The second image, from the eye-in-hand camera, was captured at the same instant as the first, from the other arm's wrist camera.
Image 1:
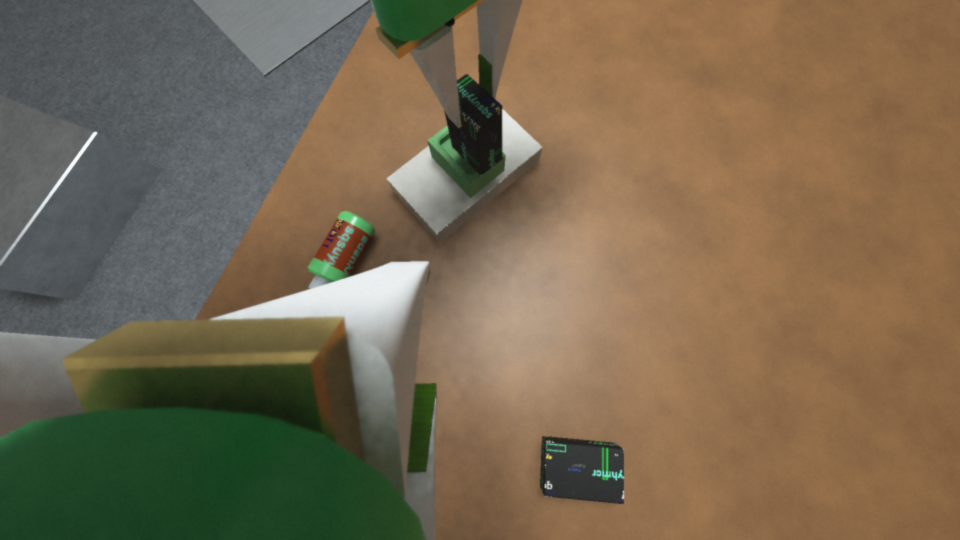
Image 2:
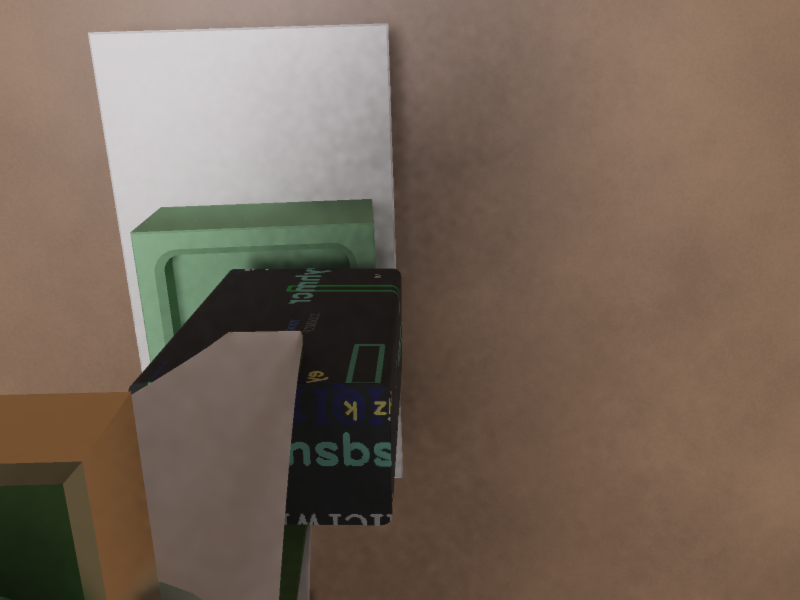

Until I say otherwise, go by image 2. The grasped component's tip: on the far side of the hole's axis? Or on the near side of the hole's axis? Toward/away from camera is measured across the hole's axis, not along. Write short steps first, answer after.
Image 2: tip at [316, 320], hole at [260, 312]
Image 1: tip at [477, 152], hole at [466, 147]
Let g be the gap along the axis, d the offset away from image 2's camera, and s the offset to the right in image 2
s ≈ 12.4 mm
In image 2 it looks -2.4 mm out along the axis: 0.37 g + 0.93 d - 0.09 s = -2.4
In image 1 it looks -4.4 mm out along the axis: 0.54 g - 0.26 d - 0.8 s = -4.4
Solving: g = 8.0 mm, d = -4.6 mm
Answer: near side
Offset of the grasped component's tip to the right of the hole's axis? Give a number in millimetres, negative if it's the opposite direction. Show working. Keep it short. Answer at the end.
Tip at [316, 320], hole at [260, 312]
Gap along the axis ≈ 8.2 mm
Pushed straight in, it lands at [318, 307]
Its miss has a component of 54.6 px right
Scale that way ≈ 4.39 px/mm
Offset = 54.6 / 4.39 = 12.4 mm
Answer: +12.4
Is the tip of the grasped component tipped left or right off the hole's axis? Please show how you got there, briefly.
Tip at [316, 320]
10 mm back along its center line: [309, 337]
If it were straight, that would be at [313, 337]
The difference has a component of 3.8 px left
At about 4.86 px/mm, that's 3.8 / 4.86 = 0.8 mm
Its rear end leans asin(0.8 / 10) = 5° that way, so its tip points right
Answer: right
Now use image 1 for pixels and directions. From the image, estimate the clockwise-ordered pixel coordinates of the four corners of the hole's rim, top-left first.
[437, 140], [462, 121], [495, 154], [470, 174]
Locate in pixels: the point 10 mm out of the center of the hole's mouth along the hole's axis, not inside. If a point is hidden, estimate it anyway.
[465, 140]
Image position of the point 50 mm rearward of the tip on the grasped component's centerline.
[471, 107]
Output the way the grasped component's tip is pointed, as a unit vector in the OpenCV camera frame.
[0.06, 0.31, 0.95]
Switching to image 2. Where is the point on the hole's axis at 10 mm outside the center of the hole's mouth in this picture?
[254, 328]
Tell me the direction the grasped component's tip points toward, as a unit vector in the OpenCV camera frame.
[0.03, -0.32, 0.95]
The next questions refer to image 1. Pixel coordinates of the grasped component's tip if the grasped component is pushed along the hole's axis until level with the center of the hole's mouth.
[477, 157]
